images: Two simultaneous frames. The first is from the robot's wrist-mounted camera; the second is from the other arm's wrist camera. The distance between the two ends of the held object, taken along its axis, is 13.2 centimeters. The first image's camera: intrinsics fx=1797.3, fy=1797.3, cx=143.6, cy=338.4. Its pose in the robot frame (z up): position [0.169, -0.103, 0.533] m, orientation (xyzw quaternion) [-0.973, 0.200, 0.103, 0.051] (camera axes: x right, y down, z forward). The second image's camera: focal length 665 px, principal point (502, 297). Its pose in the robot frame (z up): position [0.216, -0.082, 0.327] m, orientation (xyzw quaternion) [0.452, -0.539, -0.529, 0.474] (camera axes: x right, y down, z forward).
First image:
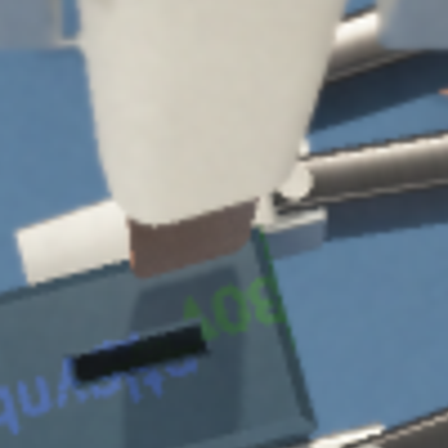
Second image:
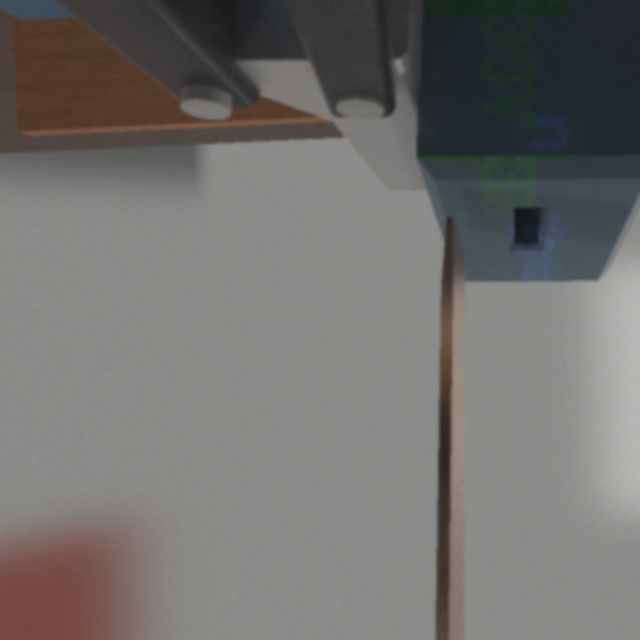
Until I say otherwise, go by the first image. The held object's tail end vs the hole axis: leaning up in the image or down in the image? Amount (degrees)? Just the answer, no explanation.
0.5° down
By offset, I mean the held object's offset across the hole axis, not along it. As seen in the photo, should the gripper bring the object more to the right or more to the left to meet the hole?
It should bring it more to the left.
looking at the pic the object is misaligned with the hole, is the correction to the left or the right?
to the left
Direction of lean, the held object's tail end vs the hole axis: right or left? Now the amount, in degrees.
0.6° left
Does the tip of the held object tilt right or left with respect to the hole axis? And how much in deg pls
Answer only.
0.6° right
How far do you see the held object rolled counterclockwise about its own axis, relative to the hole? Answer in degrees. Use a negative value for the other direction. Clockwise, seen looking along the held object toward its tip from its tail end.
1.4
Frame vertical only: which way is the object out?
Toward the top
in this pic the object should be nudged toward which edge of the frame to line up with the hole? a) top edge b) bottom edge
b
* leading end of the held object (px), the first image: (188, 263)
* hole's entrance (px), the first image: (139, 352)
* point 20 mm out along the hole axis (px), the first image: (139, 326)
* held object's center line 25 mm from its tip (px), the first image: (192, 220)
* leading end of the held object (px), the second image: (455, 233)
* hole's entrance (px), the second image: (526, 231)
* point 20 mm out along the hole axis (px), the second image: (528, 384)
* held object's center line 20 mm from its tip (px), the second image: (453, 404)
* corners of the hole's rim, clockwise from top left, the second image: (513, 209), (542, 209), (537, 249), (514, 249)
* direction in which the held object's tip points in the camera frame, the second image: [0.00, -0.98, 0.22]
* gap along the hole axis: 3.1 mm
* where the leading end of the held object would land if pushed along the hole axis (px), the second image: (456, 208)
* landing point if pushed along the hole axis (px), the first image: (187, 268)
